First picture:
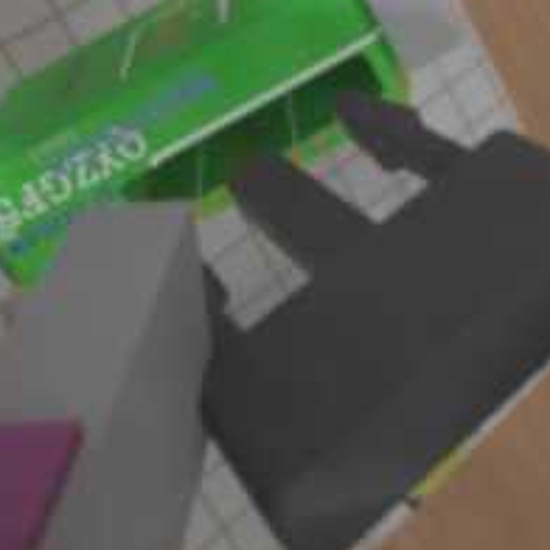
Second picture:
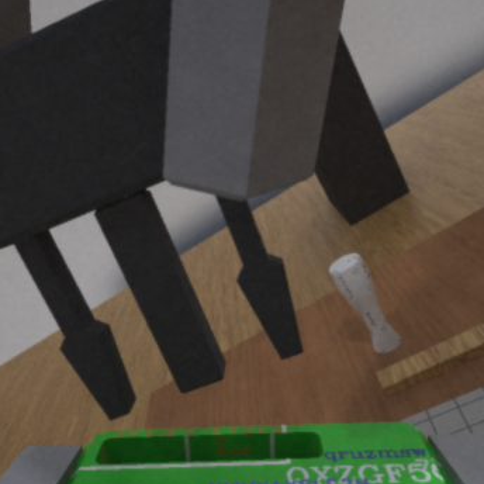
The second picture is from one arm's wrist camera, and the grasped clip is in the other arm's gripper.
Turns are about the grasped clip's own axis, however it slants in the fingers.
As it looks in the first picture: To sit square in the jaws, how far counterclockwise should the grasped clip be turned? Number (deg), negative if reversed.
-26
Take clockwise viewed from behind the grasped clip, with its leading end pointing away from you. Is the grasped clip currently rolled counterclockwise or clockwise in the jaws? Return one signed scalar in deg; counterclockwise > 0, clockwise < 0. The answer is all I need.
26
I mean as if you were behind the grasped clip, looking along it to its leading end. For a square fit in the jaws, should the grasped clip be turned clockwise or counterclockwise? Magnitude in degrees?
Clockwise, 26°
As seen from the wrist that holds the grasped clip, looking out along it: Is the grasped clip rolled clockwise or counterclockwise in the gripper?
Counterclockwise
